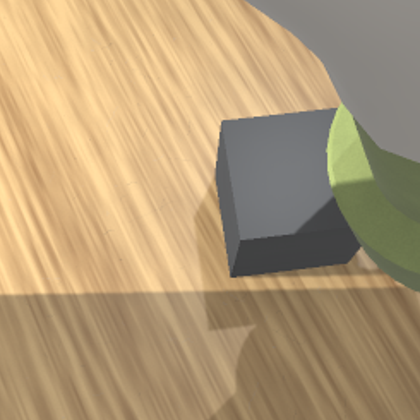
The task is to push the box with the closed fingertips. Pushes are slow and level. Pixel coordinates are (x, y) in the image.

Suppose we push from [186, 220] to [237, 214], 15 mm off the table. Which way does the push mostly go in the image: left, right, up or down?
right

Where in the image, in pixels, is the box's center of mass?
[288, 196]

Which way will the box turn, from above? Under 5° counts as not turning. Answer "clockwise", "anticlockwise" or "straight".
straight
